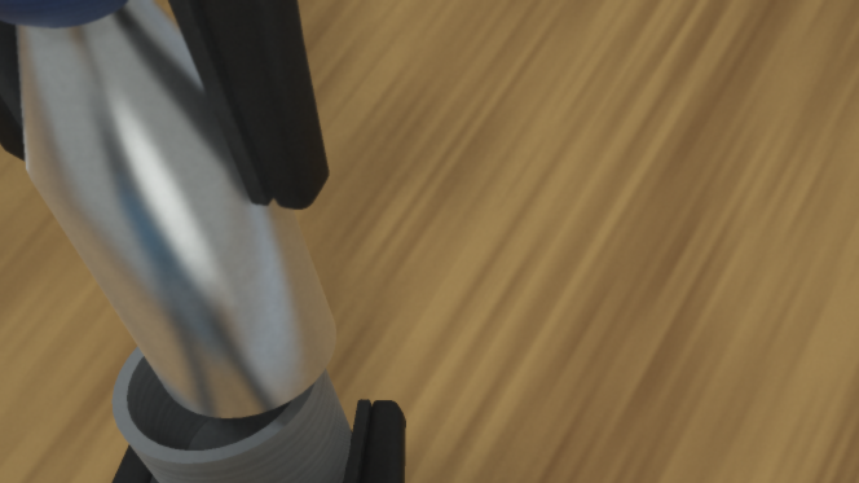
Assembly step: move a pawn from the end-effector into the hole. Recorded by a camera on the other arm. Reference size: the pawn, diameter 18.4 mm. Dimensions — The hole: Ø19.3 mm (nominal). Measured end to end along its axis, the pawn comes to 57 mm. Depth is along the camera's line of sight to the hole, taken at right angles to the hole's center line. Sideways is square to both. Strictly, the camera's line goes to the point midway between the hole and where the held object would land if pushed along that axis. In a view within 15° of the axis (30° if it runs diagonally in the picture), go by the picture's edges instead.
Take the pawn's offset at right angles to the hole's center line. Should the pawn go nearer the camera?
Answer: No

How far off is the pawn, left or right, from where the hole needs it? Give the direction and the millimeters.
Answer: 4 mm right

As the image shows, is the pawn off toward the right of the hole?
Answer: Yes
